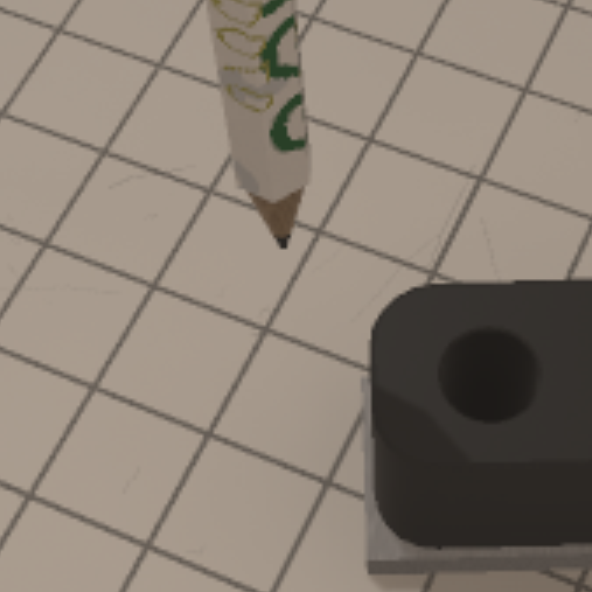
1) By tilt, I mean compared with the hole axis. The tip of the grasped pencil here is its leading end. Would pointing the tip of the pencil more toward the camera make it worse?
Yes
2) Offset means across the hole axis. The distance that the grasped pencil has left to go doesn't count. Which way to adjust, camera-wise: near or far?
Near.
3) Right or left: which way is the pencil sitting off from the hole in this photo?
left
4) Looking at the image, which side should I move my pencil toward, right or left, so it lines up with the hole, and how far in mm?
Right, 26.4 mm
